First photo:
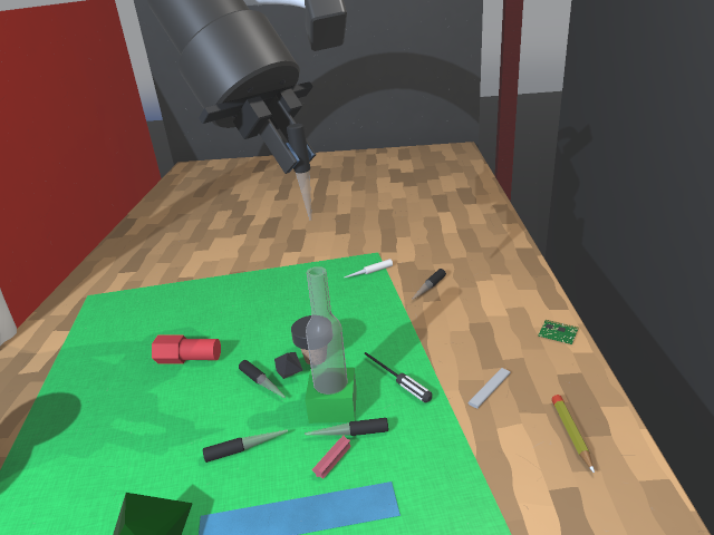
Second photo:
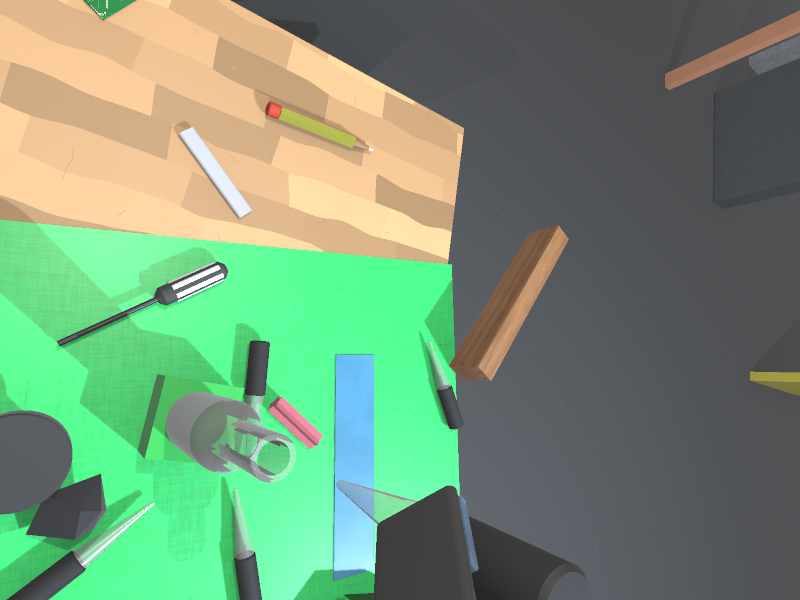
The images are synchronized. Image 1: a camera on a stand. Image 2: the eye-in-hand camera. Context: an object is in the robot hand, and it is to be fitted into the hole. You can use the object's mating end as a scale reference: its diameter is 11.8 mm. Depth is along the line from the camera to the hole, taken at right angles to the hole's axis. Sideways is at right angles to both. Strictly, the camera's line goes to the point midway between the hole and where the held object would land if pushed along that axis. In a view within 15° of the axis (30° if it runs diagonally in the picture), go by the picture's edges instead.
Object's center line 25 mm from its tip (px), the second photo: [383, 508]
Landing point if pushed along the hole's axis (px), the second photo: [277, 455]

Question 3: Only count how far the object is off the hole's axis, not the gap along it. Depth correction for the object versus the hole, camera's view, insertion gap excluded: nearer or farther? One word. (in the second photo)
nearer

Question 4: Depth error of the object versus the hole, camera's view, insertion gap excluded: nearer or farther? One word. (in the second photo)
farther
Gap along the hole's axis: 51.5 mm

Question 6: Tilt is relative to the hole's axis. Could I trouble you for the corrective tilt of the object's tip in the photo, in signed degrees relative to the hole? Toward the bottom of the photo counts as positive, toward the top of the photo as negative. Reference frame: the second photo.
+2°
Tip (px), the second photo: [339, 484]

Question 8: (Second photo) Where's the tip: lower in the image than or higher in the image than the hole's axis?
Higher

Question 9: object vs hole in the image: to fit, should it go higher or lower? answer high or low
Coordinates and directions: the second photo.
low
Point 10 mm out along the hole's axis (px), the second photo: [283, 462]
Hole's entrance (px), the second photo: [274, 457]
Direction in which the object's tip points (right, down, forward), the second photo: [-0.55, 0.06, 0.83]
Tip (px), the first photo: [310, 219]
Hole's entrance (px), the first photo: [316, 271]
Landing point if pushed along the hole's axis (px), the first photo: [317, 272]

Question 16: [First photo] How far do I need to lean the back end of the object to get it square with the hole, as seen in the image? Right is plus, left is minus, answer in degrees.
2°

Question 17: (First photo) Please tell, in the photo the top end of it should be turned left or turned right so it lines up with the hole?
right
